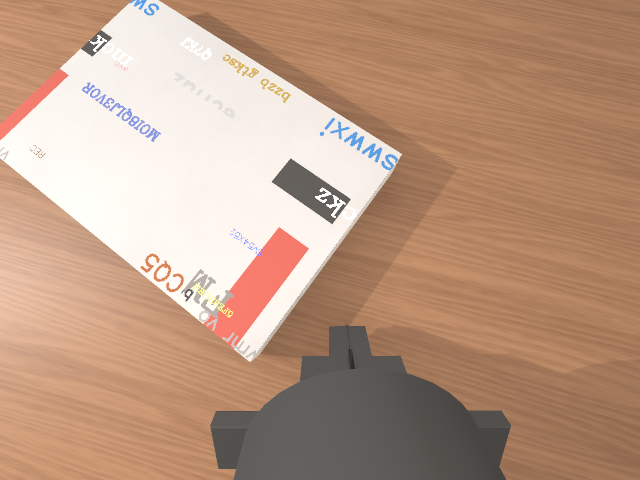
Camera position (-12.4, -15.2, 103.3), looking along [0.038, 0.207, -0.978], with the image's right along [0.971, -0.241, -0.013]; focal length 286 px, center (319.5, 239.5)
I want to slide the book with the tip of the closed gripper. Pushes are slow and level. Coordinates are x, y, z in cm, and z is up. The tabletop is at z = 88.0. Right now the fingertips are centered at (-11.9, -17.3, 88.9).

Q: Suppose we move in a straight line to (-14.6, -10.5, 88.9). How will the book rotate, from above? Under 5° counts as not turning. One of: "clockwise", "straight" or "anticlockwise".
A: straight
